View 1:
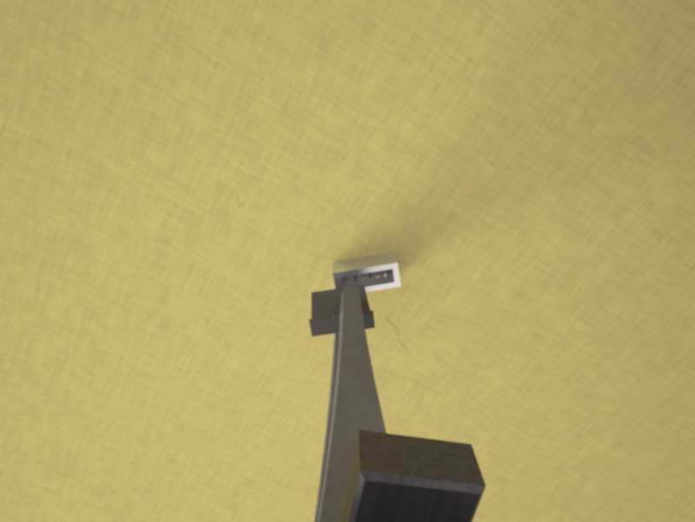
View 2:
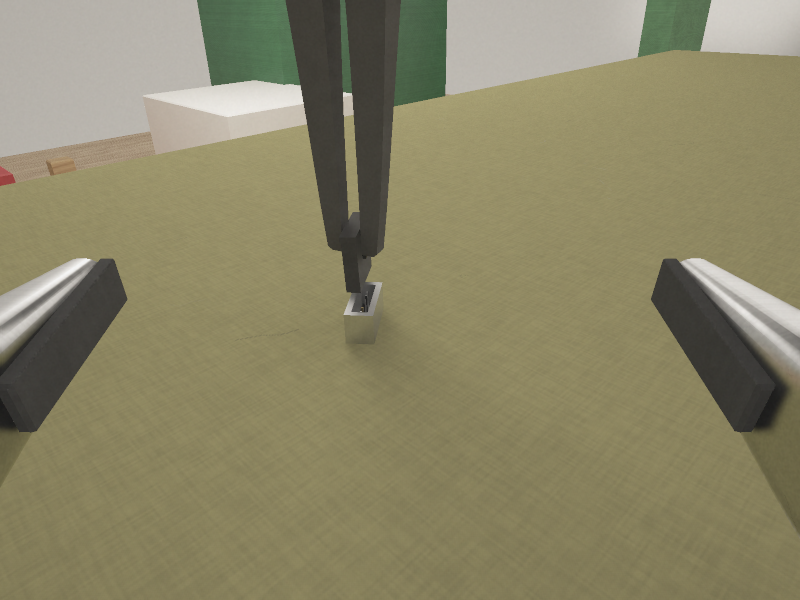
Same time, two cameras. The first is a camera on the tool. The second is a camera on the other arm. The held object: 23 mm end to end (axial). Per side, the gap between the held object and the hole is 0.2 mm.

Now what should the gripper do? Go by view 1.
Tilt the held object's back end 3.3° to the left, pivoting on its leading end. Turn it 3.1° anticlockwise, as seen from its back end. Shift the held object 12 mm to the right and 5 mm nearer to the camera. Then slide it straight in.
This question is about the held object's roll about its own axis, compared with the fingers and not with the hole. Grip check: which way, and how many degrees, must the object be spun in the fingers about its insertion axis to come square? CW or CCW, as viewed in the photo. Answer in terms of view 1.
CW 16.0°
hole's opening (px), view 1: [367, 279]
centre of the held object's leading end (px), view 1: [338, 294]
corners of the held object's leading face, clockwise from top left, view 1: [311, 291], [364, 284], [365, 296], [313, 303]
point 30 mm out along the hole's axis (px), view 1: [372, 317]
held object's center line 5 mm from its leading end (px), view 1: [339, 300]
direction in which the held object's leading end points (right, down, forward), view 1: [-0.07, -0.40, 0.92]
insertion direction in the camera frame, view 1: [-0.01, -0.38, 0.92]
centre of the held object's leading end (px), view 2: [359, 279]
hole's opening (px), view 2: [364, 297]
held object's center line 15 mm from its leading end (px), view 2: [356, 244]
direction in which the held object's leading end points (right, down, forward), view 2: [0.05, 0.85, 0.53]
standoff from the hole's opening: 2 mm
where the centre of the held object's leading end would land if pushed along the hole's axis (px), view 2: [359, 282]
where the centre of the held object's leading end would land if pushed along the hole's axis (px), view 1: [338, 292]
